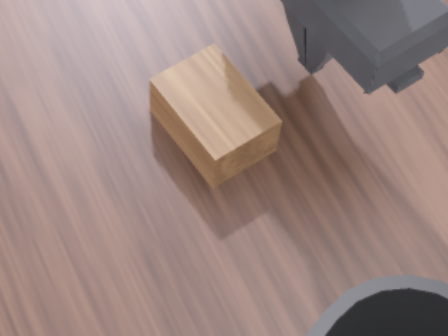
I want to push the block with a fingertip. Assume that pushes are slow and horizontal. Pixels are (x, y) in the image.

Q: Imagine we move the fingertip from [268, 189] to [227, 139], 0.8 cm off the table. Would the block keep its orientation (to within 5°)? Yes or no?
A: Yes
